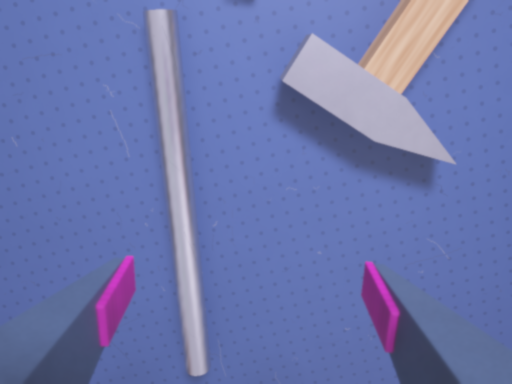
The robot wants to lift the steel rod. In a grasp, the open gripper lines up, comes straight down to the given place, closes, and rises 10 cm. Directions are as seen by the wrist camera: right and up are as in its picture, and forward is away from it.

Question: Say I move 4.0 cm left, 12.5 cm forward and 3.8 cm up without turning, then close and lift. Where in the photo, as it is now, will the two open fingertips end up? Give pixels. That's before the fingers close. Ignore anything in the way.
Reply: [126, 161] and [234, 164]

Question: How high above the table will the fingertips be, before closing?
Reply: 0.5 cm

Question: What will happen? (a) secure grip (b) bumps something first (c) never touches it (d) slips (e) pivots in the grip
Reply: a
